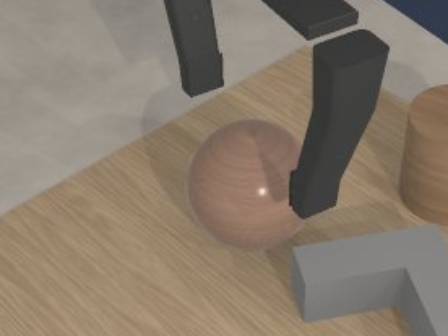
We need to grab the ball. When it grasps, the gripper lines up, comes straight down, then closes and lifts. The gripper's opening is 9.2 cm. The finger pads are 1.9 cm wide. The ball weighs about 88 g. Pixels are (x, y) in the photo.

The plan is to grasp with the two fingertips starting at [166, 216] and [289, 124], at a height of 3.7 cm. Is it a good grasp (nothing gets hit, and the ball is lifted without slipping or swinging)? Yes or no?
Yes
